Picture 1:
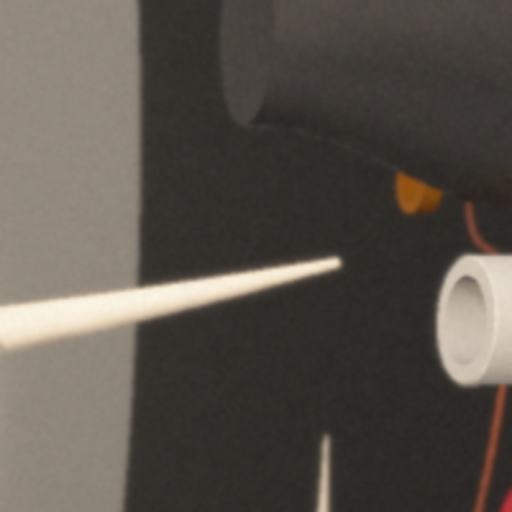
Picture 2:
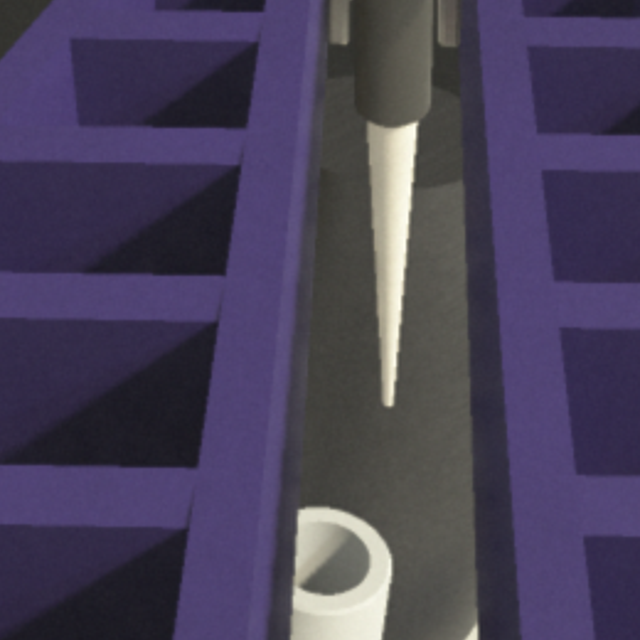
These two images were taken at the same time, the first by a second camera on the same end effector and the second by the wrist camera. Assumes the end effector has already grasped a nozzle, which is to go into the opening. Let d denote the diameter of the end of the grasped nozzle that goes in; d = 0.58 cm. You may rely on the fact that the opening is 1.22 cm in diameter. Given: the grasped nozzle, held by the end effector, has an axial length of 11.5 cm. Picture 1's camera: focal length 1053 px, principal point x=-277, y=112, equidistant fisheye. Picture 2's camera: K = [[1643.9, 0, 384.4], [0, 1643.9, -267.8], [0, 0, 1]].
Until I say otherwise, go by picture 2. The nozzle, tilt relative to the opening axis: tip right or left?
right

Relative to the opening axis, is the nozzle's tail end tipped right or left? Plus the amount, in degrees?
left, 5 degrees

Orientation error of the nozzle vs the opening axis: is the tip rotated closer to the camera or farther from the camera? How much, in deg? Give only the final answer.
farther, 12 degrees

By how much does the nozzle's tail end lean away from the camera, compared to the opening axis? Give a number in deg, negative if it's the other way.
-12

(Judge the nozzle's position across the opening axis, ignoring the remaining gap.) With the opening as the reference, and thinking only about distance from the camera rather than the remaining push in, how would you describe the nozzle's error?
Further from the camera than the target
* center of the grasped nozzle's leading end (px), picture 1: x=337, y=263
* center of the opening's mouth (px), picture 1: x=464, y=320
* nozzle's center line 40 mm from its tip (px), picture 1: x=55, y=320
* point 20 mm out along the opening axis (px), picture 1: x=338, y=320
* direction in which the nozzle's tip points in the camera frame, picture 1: [0.99, -0.15, -0.06]
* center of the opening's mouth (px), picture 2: x=323, y=557
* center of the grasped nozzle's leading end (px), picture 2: x=387, y=402
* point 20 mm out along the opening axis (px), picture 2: x=341, y=426
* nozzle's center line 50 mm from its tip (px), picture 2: x=392, y=97
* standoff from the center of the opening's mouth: 20.3 mm
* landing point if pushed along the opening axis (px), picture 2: x=369, y=532
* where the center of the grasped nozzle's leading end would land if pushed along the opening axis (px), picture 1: x=464, y=264
